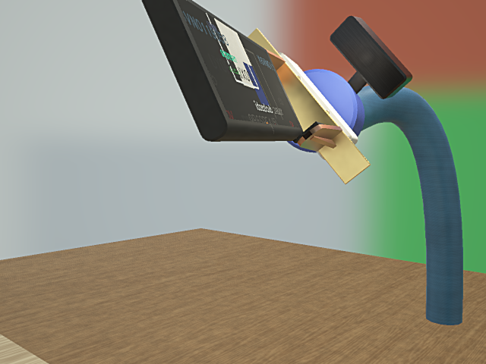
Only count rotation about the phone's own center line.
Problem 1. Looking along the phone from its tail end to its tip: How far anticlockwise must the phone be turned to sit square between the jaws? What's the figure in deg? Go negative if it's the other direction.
-15

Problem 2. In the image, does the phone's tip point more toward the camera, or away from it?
Toward

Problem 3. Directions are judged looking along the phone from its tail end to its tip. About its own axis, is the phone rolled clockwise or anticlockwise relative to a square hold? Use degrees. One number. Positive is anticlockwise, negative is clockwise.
15
